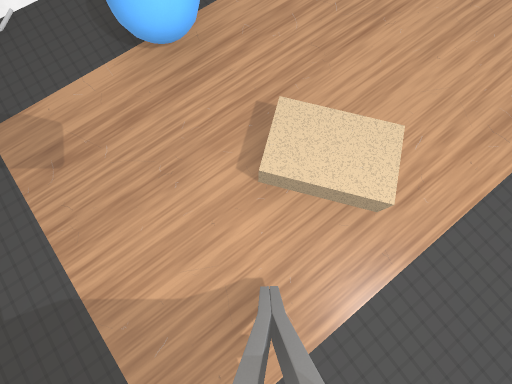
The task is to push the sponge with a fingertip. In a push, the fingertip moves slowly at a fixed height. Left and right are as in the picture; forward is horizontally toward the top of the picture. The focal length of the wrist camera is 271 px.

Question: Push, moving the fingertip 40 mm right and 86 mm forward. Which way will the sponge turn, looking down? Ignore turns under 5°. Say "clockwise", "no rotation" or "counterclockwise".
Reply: no rotation

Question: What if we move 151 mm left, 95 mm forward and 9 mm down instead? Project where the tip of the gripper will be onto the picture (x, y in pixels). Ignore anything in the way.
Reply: (70, 166)

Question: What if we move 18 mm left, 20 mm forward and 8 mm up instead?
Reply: (240, 267)

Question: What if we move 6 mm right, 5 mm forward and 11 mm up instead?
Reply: (279, 292)
